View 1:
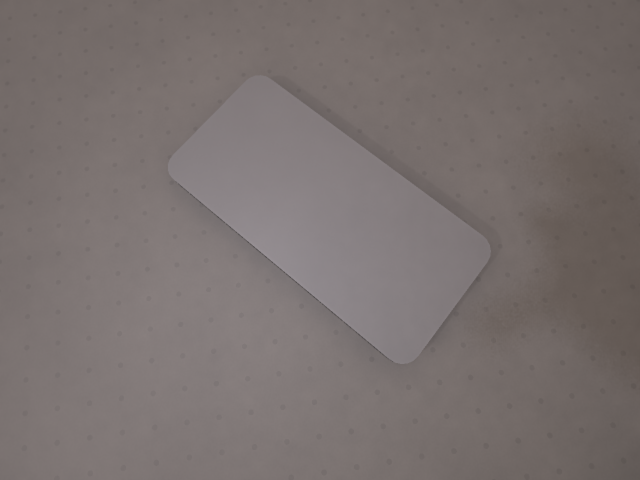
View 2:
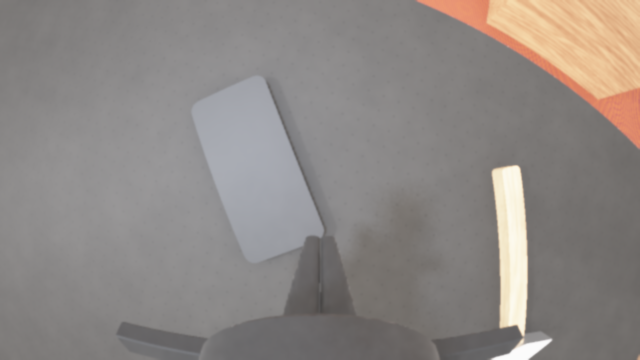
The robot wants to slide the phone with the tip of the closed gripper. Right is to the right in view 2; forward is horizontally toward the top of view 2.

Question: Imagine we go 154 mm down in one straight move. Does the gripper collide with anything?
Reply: Yes.
